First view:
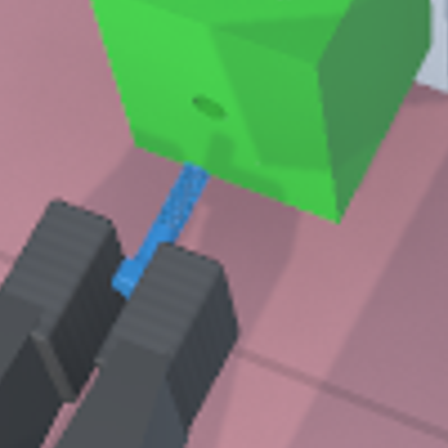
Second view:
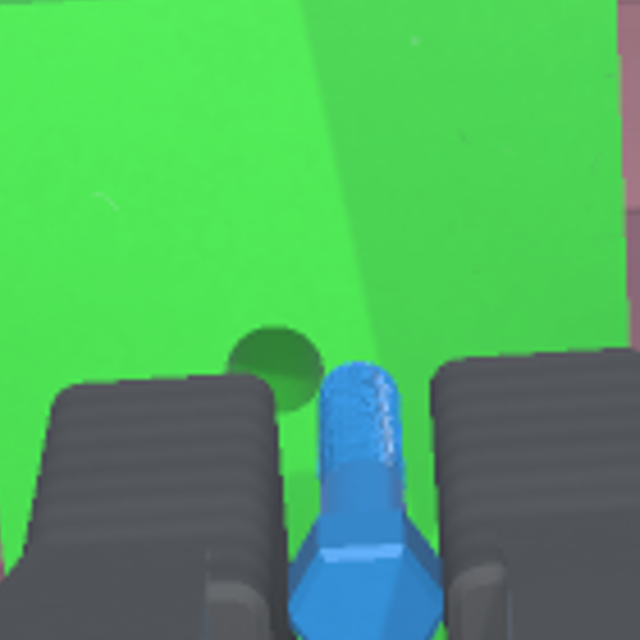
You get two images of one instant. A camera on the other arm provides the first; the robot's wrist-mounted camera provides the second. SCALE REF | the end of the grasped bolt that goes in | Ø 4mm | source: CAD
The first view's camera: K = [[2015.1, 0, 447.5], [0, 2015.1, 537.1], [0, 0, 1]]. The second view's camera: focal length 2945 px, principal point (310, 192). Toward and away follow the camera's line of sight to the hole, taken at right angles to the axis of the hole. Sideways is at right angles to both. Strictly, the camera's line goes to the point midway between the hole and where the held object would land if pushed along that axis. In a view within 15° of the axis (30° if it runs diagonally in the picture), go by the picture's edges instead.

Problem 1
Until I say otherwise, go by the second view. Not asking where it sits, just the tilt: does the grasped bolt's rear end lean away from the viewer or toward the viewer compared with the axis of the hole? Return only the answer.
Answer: Away

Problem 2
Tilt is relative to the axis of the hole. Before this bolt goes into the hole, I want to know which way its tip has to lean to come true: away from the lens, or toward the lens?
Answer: Away from the lens

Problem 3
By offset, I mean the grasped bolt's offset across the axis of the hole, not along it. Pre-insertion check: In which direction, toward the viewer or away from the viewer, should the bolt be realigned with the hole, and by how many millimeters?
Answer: Away from the viewer, 4.1 mm
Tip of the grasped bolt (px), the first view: (197, 171)
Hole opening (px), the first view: (209, 107)
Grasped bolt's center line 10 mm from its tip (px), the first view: (165, 231)
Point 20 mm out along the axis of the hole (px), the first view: (145, 221)
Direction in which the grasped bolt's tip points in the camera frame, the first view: [0.40, -0.87, 0.28]
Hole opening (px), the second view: (275, 370)
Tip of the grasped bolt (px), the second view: (358, 396)
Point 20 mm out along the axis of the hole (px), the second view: (269, 551)
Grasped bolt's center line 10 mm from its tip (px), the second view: (362, 498)
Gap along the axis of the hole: 11.8 mm
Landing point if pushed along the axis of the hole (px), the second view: (355, 299)
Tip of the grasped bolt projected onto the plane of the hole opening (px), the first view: (234, 103)
